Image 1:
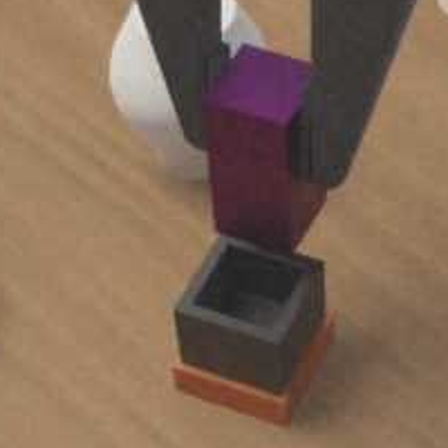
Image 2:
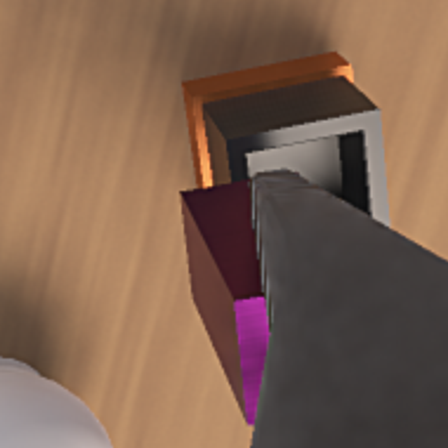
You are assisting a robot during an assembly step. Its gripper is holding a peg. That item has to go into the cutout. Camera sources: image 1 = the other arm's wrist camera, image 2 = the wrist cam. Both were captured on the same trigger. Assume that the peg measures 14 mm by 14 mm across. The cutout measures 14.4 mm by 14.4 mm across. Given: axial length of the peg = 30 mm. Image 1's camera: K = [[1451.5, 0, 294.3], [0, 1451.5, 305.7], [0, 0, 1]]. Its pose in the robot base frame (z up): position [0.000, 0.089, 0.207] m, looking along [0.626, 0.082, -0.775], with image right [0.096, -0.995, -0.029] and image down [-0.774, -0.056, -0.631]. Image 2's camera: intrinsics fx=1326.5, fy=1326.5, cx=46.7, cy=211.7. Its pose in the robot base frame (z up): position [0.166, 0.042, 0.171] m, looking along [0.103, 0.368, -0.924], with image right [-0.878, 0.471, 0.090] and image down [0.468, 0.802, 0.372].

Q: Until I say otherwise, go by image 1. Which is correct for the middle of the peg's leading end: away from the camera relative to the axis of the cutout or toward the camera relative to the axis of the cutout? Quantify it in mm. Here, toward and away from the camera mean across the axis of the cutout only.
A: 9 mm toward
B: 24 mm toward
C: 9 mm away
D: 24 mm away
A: C
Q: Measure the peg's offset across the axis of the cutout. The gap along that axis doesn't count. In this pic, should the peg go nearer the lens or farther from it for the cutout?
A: Nearer
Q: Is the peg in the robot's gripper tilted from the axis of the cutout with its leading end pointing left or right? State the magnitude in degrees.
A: 0°
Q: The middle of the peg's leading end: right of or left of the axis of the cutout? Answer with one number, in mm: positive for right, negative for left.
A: +4
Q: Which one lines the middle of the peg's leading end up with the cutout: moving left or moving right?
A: left
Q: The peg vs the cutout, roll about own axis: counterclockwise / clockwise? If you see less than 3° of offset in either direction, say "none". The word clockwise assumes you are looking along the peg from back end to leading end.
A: none
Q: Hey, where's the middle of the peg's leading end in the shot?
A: [271, 216]
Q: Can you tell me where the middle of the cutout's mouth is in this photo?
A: [249, 284]
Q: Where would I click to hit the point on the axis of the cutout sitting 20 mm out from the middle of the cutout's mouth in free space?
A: [242, 202]
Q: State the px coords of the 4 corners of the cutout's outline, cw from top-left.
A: [229, 243], [306, 267], [271, 329], [192, 303]
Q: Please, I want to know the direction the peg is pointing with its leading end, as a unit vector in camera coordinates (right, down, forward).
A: [0.02, 0.63, 0.77]
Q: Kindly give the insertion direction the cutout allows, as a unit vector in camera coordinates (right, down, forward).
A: [0.03, 0.63, 0.78]
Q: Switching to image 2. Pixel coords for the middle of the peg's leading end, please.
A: [243, 235]
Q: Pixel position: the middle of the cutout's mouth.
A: [310, 196]
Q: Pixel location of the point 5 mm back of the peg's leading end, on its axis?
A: [253, 252]
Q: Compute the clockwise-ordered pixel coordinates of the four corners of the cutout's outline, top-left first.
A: [247, 154], [362, 131], [372, 237], [260, 260]
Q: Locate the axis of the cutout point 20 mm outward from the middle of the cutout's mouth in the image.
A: [360, 262]
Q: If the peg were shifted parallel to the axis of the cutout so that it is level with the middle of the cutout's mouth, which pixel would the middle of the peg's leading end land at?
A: [231, 214]
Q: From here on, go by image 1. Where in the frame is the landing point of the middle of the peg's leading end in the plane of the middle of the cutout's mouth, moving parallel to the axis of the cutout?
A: [272, 242]
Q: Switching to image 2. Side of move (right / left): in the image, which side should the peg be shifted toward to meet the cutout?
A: Right
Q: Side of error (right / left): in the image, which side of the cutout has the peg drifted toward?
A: Left
